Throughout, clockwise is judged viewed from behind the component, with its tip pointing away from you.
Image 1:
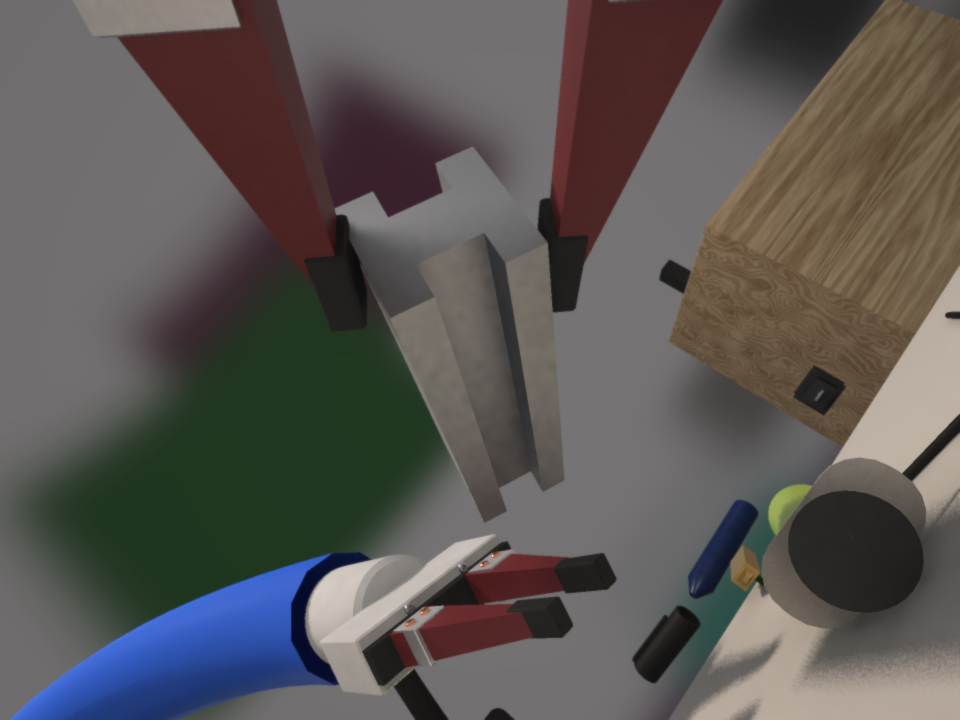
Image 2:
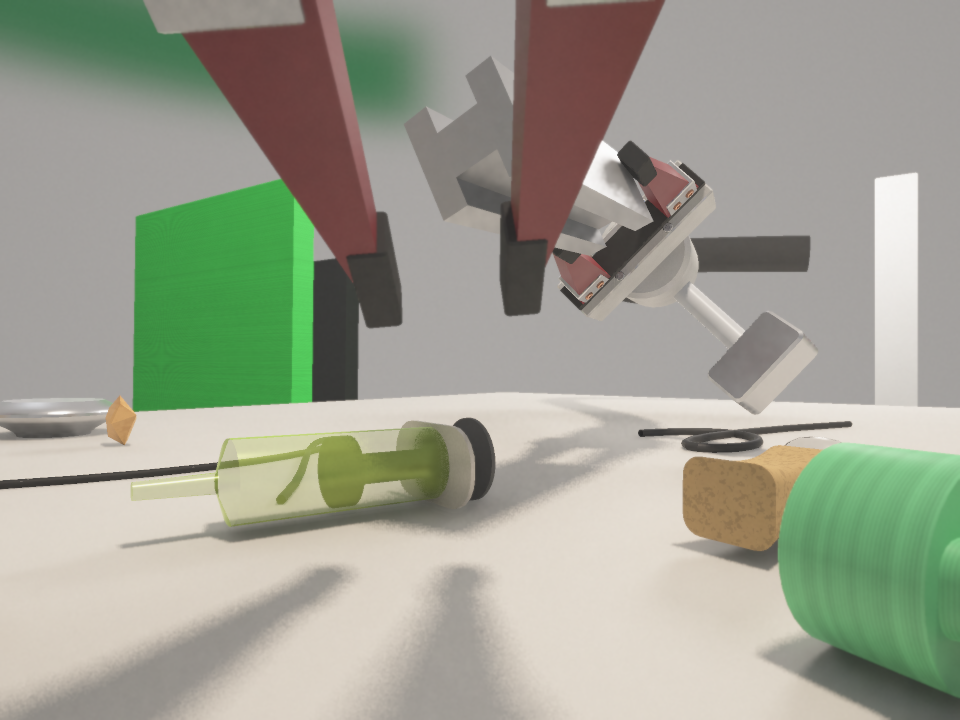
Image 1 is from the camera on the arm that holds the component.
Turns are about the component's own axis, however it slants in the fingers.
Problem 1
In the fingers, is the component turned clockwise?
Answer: no
